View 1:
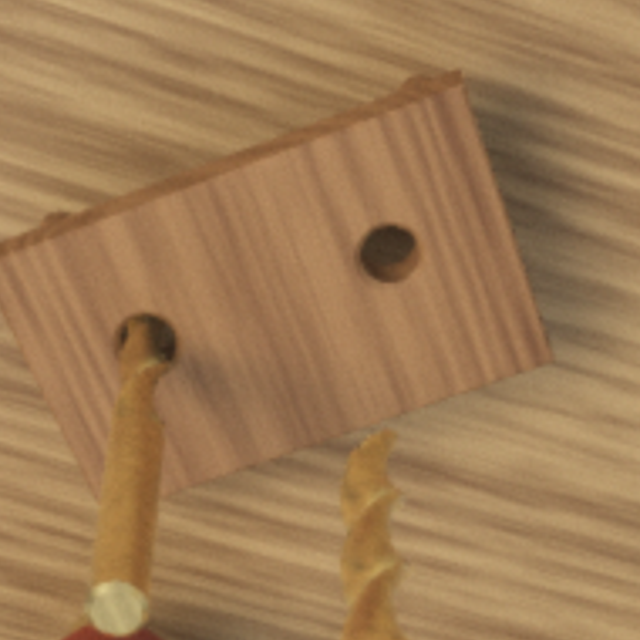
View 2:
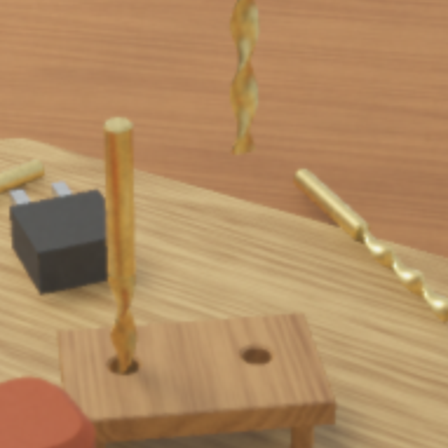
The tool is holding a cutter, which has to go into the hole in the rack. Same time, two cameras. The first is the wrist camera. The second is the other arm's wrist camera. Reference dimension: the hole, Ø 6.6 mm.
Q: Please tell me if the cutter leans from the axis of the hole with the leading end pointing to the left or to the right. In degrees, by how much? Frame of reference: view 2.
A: 1° right
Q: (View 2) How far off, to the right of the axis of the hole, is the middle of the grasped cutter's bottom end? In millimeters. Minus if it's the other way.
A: -4.0
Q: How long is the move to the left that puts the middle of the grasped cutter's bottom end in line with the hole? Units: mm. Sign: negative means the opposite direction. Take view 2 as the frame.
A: -4.0
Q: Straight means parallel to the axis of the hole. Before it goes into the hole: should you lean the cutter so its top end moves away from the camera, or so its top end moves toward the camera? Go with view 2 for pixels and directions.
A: toward
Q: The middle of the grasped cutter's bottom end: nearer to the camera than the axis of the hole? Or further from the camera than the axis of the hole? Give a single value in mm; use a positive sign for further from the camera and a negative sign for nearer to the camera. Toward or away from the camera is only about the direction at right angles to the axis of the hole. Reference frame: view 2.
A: 1.6
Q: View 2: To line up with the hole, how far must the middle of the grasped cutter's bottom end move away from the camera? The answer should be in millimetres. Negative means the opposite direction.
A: -1.6
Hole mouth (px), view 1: (390, 257)
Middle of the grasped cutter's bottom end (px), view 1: (371, 451)
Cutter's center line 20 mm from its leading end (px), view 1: (375, 541)
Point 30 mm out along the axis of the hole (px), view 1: (406, 372)
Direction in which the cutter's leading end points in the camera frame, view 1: [0.00, -0.49, 0.87]
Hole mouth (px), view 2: (256, 354)
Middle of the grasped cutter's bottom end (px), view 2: (243, 151)
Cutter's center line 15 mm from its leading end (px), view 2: (243, 79)
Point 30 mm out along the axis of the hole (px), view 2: (260, 235)
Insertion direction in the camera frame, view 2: [0.02, 0.86, 0.52]
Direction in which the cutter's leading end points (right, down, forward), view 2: [0.02, 0.90, 0.43]
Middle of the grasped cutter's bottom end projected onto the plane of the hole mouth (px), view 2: (238, 349)
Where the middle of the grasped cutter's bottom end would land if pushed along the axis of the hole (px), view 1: (352, 249)
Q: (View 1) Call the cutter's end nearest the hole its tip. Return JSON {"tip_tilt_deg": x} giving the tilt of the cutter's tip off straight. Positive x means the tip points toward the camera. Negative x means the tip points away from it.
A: {"tip_tilt_deg": -6}
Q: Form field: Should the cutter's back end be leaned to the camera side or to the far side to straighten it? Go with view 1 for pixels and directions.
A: The back end should be leaned 6° to the far side.
